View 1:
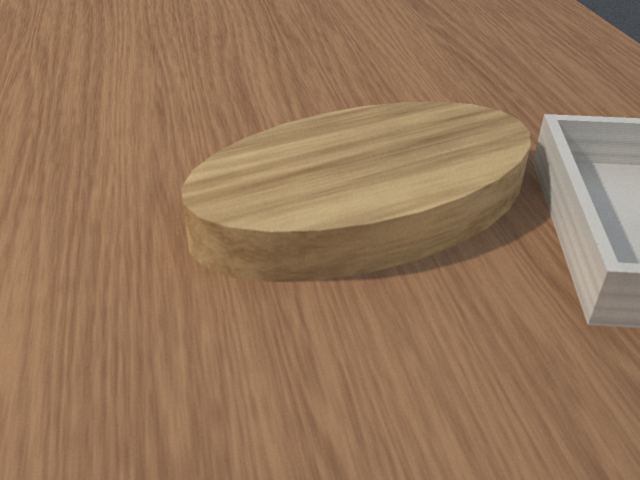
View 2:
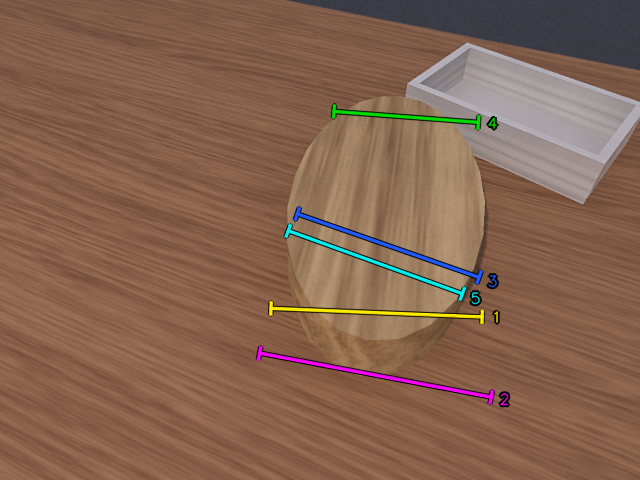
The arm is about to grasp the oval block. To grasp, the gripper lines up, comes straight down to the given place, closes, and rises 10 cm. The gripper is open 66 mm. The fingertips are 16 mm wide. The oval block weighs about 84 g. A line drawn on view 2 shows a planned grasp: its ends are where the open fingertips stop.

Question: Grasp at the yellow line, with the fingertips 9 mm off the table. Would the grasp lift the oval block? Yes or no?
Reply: Yes
